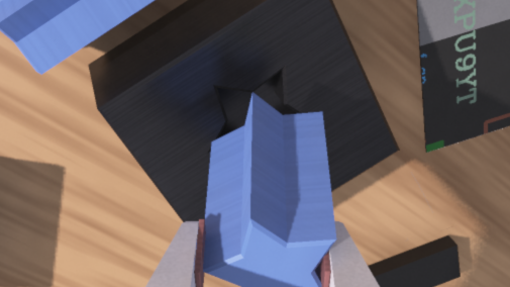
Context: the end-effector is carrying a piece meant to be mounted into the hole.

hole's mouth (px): (258, 122)
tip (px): (271, 140)
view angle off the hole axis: 27.6°
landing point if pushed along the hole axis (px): (255, 115)

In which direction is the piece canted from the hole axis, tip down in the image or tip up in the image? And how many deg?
up, 10.5°

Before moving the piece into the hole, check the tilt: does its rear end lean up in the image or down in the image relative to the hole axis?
down

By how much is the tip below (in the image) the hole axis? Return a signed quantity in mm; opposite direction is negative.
-2.1

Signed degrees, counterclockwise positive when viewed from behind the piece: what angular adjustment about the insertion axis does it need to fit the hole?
+26.7

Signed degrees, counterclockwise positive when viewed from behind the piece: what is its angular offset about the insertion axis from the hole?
-26.7
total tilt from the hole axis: 18.6°
